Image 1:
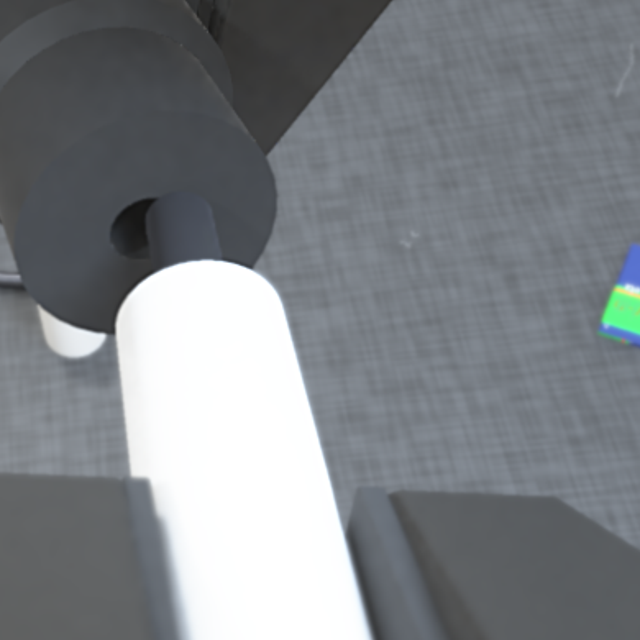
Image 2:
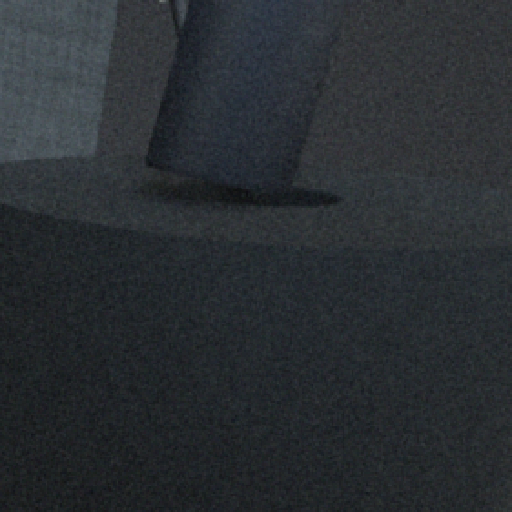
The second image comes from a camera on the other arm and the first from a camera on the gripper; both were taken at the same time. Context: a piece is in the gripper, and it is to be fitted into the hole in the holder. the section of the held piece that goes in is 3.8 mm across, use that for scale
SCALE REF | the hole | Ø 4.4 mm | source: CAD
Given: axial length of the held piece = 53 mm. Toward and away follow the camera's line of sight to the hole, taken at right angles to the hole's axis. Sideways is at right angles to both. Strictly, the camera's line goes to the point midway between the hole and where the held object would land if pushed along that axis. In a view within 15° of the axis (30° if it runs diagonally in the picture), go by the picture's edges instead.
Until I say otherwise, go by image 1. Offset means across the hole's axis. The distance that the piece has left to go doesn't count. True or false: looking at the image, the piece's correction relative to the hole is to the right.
False

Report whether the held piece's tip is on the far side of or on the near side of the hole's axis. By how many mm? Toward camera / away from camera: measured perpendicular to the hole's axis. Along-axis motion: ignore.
0.1 mm to the near side

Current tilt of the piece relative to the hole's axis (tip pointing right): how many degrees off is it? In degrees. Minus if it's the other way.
11

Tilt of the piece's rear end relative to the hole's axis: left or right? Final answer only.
left
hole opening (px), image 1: [146, 229]
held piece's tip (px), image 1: [178, 216]
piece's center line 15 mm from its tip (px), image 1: [213, 402]
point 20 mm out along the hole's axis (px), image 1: [271, 477]
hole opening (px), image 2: [254, 193]
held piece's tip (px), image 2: [214, 181]
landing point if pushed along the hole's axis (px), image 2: [212, 198]
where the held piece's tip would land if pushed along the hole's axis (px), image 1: [176, 212]
